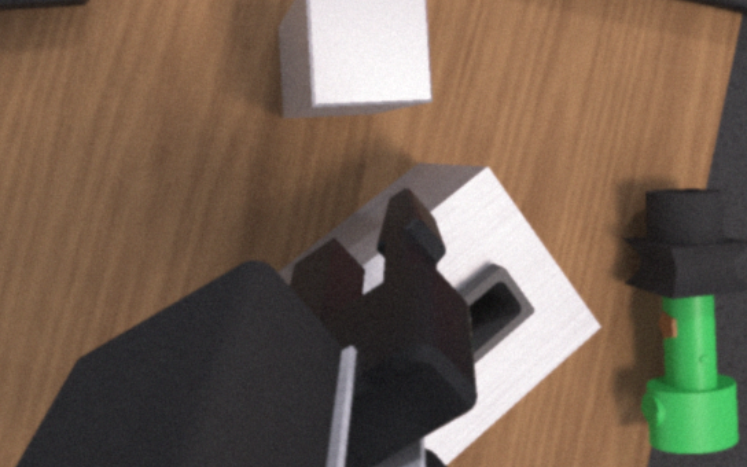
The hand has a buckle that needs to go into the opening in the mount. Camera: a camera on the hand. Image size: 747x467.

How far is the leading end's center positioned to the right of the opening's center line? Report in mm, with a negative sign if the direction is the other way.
-24.8
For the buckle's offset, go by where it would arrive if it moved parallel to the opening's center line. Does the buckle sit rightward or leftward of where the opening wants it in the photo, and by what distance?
Leftward, 24.8 mm
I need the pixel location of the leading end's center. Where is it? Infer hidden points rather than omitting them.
(330, 264)
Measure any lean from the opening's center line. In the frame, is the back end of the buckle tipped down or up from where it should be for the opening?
down
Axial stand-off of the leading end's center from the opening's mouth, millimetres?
33.0 mm
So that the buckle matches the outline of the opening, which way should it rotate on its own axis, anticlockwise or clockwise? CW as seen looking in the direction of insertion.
Clockwise
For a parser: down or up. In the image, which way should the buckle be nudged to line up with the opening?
down
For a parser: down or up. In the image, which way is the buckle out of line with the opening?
up
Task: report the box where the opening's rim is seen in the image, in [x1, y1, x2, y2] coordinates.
[350, 278, 524, 438]
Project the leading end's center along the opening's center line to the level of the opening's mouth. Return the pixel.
(300, 237)
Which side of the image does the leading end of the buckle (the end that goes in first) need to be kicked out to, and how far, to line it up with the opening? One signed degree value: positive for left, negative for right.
13.6°
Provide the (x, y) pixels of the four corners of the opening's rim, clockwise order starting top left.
(350, 405), (501, 278), (524, 310), (375, 438)
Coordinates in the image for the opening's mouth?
(440, 356)
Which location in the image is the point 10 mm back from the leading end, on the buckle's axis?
(322, 312)
